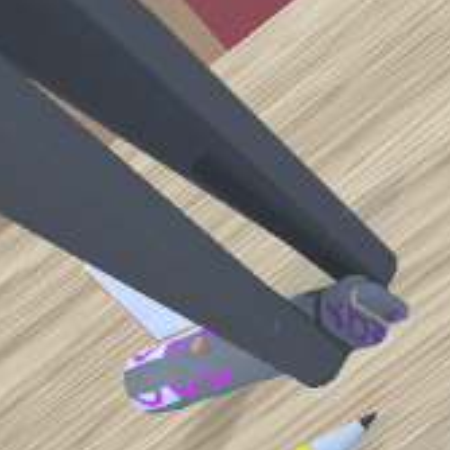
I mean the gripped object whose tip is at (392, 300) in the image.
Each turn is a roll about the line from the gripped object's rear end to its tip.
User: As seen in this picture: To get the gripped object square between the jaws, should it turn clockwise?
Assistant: yes

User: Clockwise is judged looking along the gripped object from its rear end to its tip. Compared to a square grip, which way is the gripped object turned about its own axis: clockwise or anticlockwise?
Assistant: clockwise

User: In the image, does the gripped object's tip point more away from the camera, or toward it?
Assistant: toward

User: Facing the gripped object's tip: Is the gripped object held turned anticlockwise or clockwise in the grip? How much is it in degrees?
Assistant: anticlockwise, 17 degrees
